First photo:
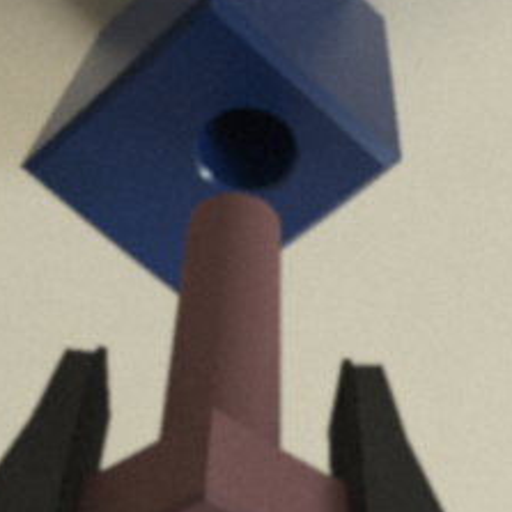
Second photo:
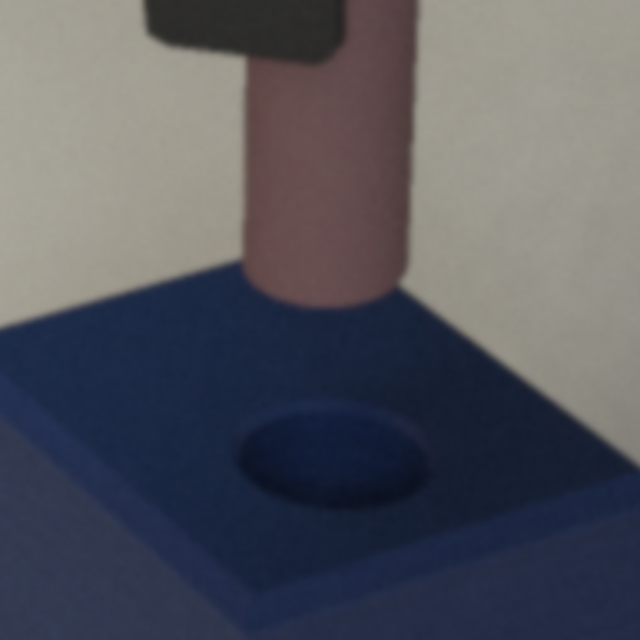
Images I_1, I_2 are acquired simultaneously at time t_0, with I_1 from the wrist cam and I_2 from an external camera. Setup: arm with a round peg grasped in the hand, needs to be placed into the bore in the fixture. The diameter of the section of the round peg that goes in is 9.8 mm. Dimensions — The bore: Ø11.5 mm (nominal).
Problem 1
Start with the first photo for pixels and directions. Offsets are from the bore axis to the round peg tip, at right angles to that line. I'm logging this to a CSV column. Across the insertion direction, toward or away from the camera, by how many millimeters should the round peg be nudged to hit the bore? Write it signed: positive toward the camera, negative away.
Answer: 1.5
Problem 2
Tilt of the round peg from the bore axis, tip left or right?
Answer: left
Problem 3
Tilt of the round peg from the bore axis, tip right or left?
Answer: left
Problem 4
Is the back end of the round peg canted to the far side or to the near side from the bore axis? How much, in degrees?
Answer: 1.4° to the far side
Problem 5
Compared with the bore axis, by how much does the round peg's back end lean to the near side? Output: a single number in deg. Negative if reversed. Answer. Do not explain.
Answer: -1.4
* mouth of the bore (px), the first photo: [245, 152]
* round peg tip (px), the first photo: [233, 229]
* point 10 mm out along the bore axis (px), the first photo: [236, 201]
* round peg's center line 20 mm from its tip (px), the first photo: [224, 370]
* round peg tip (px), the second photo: [325, 260]
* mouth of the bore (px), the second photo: [333, 453]
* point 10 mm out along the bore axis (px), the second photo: [346, 310]
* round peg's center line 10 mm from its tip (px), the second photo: [329, 114]
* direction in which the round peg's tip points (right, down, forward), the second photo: [0.06, 0.80, 0.60]
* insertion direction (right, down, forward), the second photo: [0.01, 0.83, 0.55]
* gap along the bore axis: 13.1 mm
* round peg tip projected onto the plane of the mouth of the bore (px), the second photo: [309, 450]
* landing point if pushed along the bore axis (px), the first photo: [246, 162]
